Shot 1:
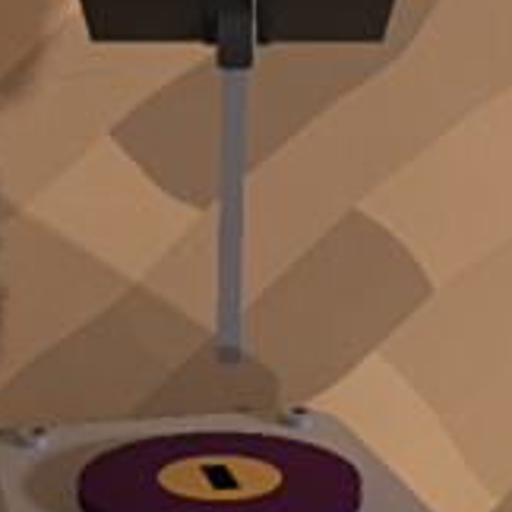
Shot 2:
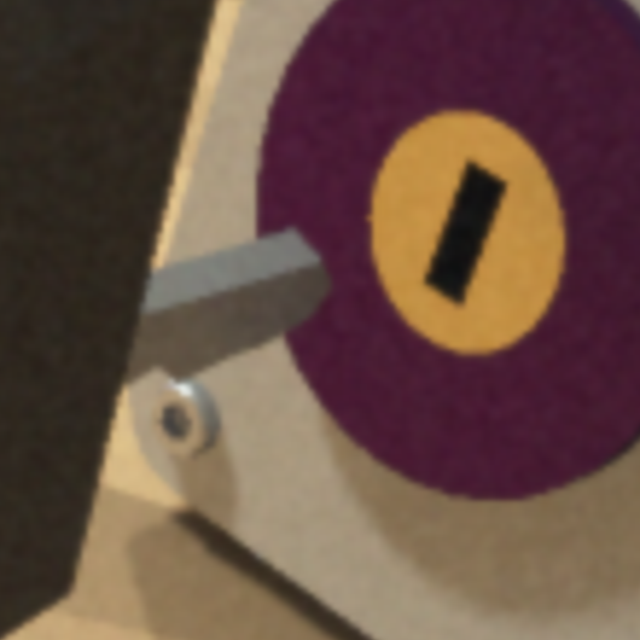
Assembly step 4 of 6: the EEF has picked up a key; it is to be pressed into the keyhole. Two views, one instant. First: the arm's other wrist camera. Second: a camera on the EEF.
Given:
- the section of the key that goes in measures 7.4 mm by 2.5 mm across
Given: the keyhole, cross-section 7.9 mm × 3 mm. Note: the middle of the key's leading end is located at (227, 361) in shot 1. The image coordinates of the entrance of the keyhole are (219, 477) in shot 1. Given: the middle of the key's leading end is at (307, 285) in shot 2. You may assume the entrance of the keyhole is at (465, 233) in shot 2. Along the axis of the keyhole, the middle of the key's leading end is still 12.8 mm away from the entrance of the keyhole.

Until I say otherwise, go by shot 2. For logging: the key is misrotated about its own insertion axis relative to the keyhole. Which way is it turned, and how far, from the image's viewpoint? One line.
clockwise 15 degrees
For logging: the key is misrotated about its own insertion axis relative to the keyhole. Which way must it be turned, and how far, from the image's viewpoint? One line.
counterclockwise 15 degrees
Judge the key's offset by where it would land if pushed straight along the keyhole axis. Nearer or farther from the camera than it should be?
farther
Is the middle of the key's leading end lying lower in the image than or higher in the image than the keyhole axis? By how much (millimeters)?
0 mm
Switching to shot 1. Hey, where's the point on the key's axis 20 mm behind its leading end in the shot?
(231, 180)
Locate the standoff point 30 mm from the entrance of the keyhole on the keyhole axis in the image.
(221, 205)
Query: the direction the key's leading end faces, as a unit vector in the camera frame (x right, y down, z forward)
[-0.02, 0.97, 0.23]
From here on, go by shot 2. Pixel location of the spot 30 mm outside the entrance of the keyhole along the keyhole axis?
(110, 369)
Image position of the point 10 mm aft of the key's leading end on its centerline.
(190, 321)
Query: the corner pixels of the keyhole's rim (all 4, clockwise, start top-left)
(468, 157), (509, 183), (461, 308), (422, 282)
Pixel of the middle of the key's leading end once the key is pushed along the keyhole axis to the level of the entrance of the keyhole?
(451, 231)
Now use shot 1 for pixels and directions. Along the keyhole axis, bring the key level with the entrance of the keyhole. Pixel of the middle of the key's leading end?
(227, 475)
